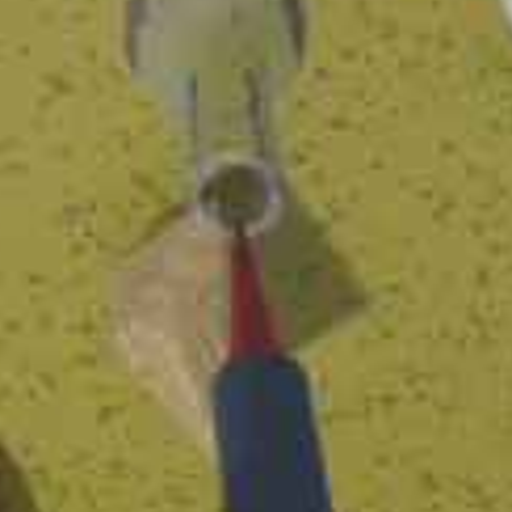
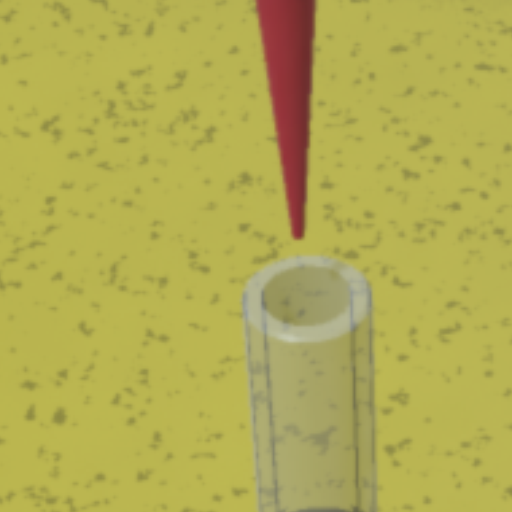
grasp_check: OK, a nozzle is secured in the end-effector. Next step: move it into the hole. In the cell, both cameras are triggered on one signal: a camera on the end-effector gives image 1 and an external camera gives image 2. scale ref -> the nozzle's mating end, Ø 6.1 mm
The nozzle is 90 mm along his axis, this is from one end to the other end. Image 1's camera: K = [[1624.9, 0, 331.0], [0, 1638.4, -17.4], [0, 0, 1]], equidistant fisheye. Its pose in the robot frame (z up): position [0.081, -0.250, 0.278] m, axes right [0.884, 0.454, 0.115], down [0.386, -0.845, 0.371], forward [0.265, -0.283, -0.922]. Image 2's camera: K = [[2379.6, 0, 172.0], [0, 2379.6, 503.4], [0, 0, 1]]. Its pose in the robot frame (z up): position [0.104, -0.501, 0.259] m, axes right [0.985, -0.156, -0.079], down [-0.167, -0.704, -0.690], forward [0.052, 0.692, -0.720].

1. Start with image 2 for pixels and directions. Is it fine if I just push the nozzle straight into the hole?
Yes. It's lined up and straight, so slide it straight in.
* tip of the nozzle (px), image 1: x=237, y=222
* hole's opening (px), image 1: x=235, y=197
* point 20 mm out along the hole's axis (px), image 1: x=246, y=286
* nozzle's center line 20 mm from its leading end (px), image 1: x=250, y=317
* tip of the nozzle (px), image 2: x=298, y=235
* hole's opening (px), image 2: x=306, y=295
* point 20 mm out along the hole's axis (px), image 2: x=298, y=127
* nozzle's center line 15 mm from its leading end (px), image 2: x=291, y=105
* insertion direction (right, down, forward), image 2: [0.08, 0.69, 0.72]
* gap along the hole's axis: 7 mm
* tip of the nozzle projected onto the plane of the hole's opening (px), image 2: x=301, y=292
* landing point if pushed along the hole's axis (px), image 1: x=234, y=192
